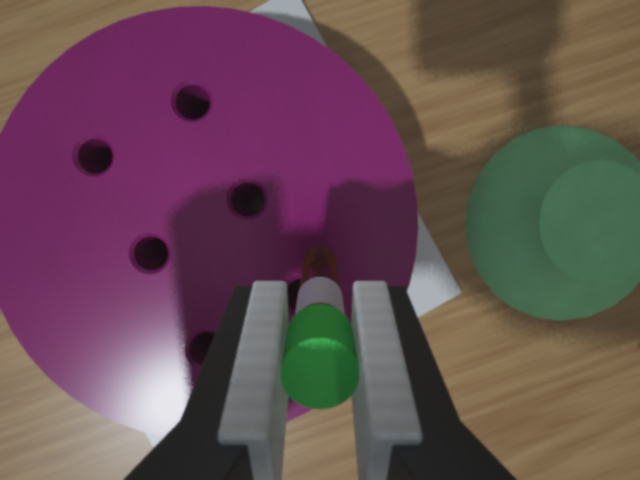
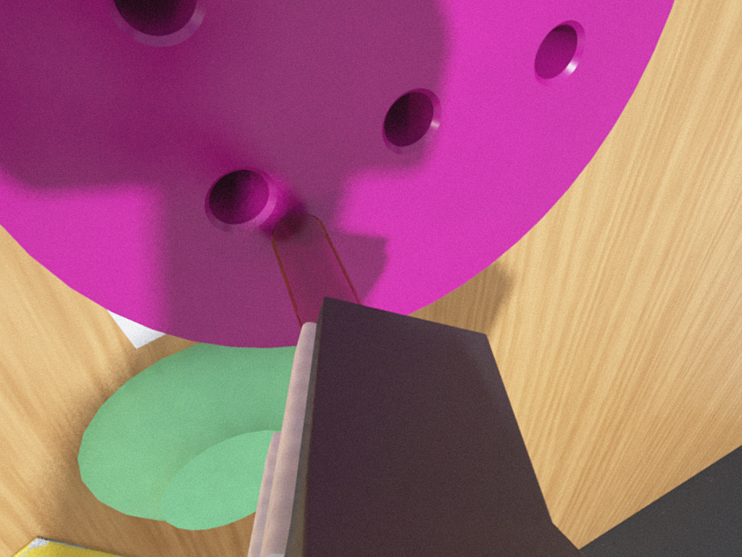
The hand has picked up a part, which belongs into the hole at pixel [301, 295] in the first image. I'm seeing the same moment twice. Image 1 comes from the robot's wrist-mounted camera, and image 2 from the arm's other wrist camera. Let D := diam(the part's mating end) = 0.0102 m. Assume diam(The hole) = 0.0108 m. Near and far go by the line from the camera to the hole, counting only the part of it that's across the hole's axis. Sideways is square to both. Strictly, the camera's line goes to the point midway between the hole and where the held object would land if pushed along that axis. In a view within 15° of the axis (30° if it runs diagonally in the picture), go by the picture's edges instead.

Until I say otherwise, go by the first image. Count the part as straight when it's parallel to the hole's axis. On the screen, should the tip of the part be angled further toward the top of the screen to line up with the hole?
No
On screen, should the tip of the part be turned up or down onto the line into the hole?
down
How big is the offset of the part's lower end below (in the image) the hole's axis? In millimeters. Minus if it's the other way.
-11.1
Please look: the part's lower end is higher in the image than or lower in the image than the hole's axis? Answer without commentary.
higher
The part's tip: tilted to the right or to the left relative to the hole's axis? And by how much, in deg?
1 deg right
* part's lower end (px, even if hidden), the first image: [320, 261]
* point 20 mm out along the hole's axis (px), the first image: [299, 308]
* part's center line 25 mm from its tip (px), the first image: [320, 289]
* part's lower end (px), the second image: [297, 234]
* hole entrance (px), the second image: [241, 201]
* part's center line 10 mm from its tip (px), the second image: [310, 264]
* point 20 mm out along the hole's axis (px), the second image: [286, 267]
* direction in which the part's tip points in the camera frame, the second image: [-0.30, -0.57, 0.76]
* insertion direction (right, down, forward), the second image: [-0.48, -0.59, 0.65]
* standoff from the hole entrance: 2.3 mm
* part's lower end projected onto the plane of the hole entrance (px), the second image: [292, 228]
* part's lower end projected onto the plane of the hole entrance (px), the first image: [319, 260]
